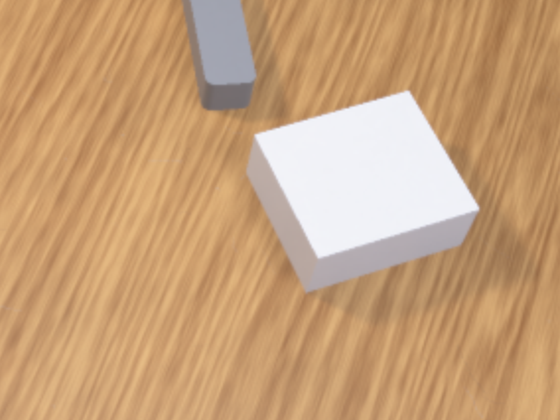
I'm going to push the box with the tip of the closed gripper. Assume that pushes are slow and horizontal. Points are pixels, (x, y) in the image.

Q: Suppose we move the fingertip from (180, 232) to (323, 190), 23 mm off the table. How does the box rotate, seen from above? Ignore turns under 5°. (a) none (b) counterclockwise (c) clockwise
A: a
